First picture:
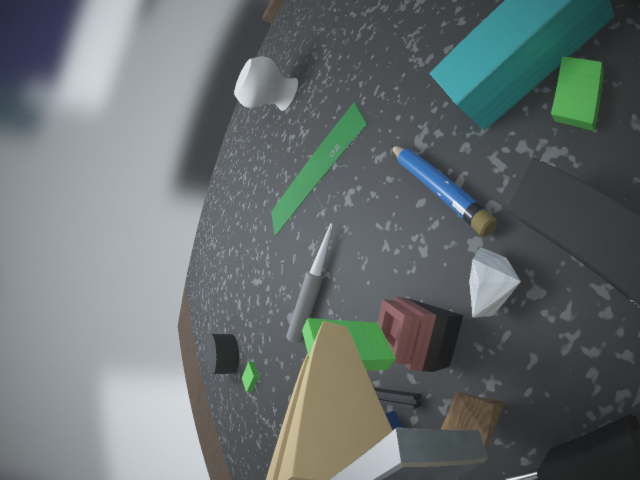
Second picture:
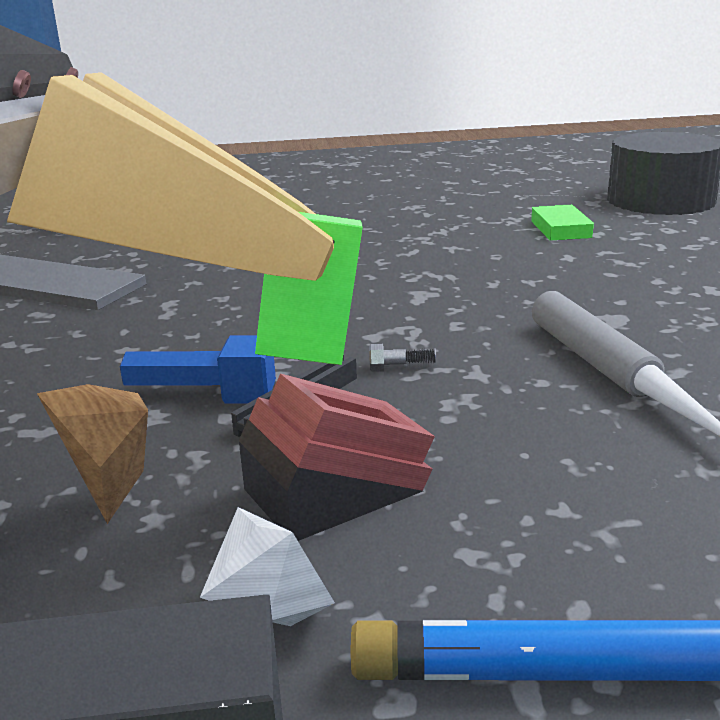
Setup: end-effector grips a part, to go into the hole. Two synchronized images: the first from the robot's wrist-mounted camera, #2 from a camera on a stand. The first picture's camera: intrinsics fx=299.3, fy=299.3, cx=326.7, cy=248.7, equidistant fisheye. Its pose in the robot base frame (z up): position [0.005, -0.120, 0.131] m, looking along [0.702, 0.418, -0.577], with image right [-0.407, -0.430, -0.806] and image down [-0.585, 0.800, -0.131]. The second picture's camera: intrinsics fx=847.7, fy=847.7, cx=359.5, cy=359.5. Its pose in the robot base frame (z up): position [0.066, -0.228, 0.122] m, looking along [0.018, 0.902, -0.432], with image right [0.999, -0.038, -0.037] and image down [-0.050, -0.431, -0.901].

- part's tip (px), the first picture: (383, 345)
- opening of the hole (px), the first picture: (387, 328)
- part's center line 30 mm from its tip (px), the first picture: (316, 344)
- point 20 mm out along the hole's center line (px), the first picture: (347, 323)
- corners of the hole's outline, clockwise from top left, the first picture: (383, 310), (398, 323), (392, 348), (378, 332)
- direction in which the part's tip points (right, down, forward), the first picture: [0.91, 0.16, 0.39]
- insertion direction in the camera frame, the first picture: [0.98, 0.17, 0.10]
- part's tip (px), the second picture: (298, 355)
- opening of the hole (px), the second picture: (358, 405)
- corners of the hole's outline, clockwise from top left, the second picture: (306, 385), (382, 405), (408, 424), (330, 405)
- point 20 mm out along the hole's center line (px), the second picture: (390, 331)
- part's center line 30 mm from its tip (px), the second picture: (315, 228)
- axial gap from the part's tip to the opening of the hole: 7.6 mm
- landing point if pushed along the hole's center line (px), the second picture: (286, 384)
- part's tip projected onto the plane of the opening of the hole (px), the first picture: (400, 347)
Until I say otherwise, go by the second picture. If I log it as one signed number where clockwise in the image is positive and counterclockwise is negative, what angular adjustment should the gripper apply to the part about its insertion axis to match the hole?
-29°
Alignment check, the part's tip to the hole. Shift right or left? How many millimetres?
right, 17.9 mm
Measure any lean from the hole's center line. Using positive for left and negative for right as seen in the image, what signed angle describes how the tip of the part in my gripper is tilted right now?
-14°
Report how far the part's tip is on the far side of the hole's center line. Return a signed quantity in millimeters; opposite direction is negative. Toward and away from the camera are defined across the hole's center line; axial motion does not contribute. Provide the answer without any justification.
-10.6
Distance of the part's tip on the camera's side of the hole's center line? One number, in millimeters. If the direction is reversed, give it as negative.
10.6
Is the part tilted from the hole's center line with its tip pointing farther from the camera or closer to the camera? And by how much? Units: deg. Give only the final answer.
farther, 11 degrees
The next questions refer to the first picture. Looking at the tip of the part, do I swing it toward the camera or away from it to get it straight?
Toward
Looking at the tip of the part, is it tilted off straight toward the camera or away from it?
Away
